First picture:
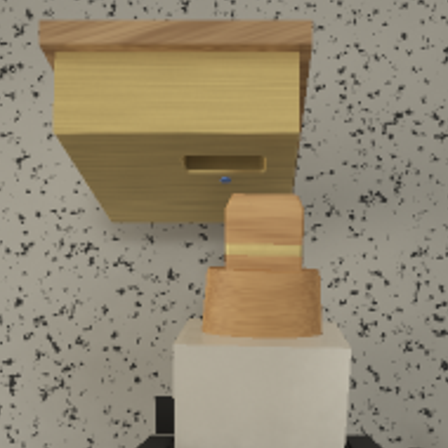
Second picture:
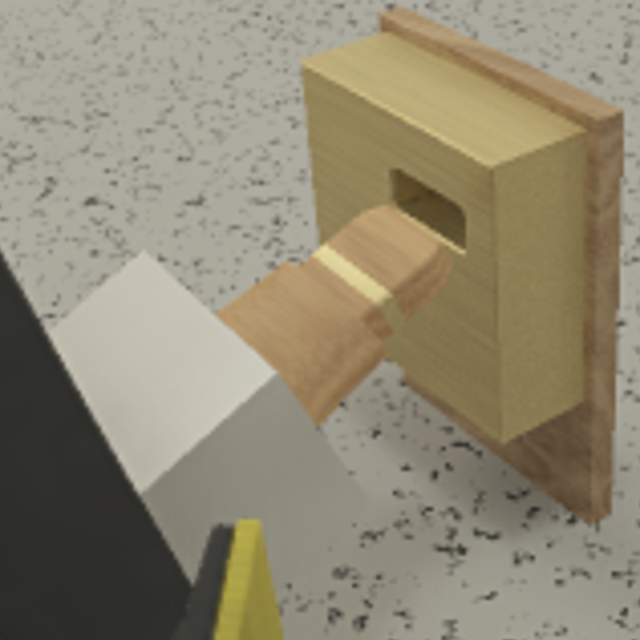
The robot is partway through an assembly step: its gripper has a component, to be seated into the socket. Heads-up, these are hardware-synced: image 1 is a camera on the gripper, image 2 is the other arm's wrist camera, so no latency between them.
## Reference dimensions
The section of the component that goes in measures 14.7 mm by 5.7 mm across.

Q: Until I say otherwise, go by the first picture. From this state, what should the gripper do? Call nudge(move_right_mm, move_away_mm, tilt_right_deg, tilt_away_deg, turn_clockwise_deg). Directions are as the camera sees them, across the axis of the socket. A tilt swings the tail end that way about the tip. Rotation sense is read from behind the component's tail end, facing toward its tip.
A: nudge(-7.9, 2.6, 1, -22, 0)
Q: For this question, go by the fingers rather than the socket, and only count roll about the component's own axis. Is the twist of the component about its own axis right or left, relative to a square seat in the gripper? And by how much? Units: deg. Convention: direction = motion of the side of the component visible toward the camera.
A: 0 deg
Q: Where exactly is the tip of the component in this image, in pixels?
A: (265, 194)
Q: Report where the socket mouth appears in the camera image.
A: (224, 164)
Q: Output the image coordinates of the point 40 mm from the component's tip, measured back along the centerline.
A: (260, 397)
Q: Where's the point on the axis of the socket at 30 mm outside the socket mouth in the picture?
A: (223, 318)
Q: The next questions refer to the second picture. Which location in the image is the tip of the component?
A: (419, 235)
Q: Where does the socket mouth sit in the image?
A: (427, 209)
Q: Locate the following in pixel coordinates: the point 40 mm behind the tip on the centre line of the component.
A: (168, 453)
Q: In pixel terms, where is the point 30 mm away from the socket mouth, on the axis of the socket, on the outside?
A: (225, 293)
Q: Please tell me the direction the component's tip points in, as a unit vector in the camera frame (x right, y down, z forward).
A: [0.72, -0.66, 0.21]
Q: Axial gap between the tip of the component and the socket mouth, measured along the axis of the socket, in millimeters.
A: 6.9 mm
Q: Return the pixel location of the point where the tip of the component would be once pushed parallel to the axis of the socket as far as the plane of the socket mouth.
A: (464, 216)
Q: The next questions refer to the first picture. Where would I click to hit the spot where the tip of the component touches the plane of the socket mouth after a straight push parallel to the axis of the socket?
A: (265, 159)
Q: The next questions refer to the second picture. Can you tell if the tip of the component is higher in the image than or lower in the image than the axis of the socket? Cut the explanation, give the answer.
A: lower
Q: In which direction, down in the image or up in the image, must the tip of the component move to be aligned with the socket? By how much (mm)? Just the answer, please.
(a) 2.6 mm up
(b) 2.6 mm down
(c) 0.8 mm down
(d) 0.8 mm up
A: a
